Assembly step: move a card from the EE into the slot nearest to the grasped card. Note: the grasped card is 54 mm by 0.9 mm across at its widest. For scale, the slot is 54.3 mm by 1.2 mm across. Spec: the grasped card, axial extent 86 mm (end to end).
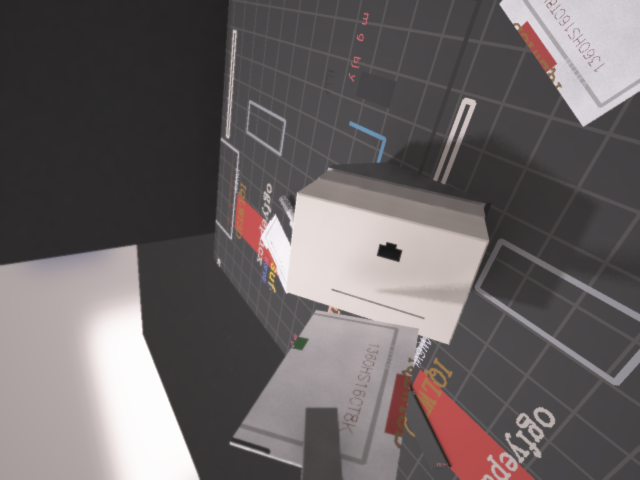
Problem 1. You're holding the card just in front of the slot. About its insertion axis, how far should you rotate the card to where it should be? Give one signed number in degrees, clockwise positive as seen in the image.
+10°

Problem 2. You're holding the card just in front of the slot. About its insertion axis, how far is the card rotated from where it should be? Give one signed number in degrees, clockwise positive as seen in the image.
-10°

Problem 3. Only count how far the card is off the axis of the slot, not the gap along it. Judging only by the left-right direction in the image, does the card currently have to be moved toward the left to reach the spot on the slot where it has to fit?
No

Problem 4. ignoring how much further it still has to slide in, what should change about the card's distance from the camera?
make it farther

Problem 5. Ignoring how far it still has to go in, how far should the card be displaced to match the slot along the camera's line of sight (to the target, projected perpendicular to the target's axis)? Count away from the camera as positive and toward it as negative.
+1.5 mm
